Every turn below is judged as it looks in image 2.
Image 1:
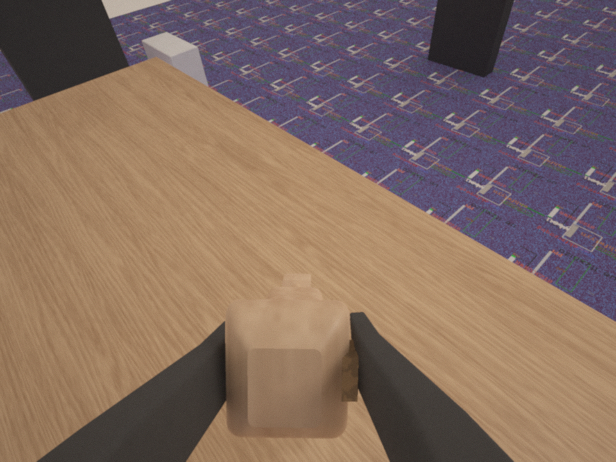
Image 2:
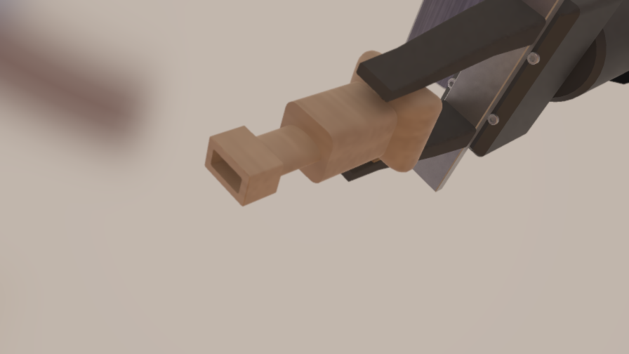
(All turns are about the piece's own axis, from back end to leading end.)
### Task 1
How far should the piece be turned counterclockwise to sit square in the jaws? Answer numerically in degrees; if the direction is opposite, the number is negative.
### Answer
-5.2
